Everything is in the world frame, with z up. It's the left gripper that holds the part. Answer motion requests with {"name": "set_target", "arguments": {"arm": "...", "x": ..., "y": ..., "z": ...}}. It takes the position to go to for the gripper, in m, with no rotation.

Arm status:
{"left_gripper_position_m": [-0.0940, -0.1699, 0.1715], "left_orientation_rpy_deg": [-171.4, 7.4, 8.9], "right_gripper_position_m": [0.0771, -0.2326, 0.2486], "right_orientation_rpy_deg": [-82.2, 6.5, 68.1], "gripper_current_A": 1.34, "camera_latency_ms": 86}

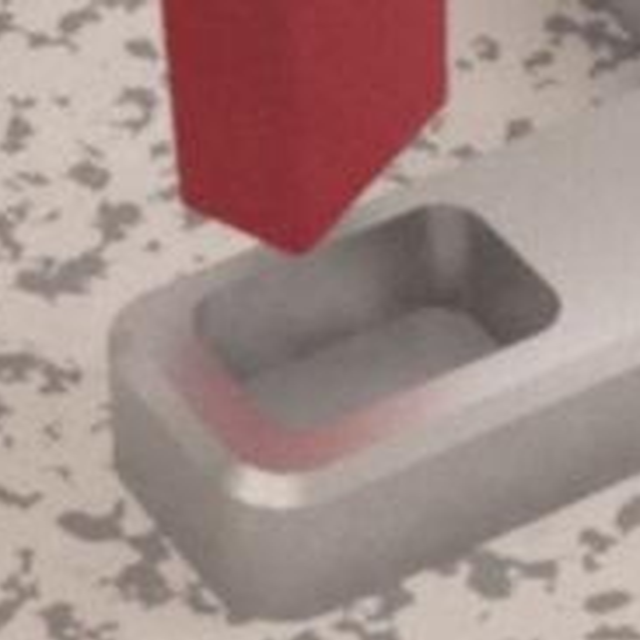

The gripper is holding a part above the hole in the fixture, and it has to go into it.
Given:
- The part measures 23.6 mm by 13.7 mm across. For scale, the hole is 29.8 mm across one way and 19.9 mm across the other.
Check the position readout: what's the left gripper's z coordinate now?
0.1715
